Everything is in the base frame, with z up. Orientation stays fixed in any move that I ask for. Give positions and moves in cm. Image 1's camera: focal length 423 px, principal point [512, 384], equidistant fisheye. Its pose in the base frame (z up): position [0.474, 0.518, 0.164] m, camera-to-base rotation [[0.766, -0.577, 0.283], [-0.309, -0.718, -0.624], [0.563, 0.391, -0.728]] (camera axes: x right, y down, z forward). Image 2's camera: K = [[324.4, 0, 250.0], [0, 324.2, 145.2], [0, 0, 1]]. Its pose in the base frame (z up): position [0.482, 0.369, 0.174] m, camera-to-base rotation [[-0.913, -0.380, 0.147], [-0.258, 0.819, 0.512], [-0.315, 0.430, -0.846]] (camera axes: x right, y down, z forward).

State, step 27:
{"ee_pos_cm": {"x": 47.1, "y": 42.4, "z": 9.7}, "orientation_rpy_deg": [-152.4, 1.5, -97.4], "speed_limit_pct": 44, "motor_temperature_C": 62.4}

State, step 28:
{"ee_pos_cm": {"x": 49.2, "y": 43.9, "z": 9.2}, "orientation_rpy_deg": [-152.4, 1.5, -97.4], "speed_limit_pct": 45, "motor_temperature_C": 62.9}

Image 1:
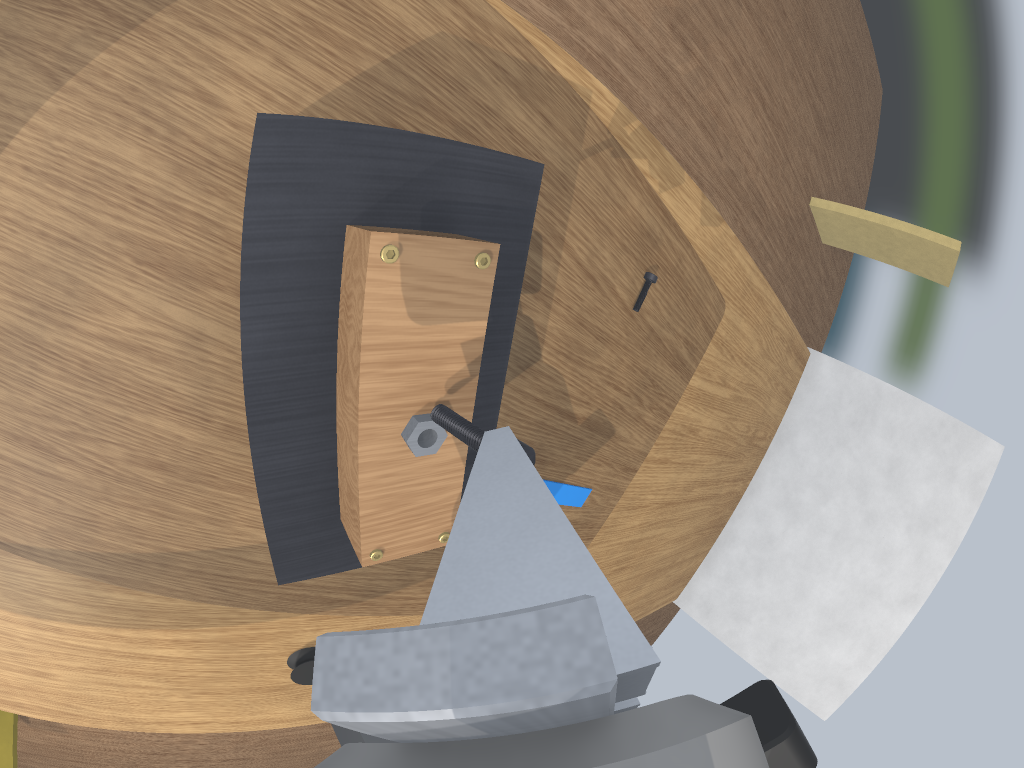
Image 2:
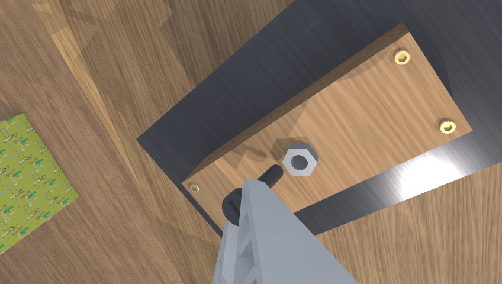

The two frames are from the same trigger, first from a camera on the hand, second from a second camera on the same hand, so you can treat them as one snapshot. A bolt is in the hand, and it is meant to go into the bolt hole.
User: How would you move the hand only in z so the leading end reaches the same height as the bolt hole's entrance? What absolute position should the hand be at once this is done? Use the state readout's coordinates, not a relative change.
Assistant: {"x": 49.2, "y": 43.9, "z": 9.1}

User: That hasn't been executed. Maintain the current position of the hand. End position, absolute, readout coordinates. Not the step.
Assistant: {"x": 49.2, "y": 43.9, "z": 9.2}

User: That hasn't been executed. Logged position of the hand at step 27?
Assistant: {"x": 47.1, "y": 42.4, "z": 9.7}
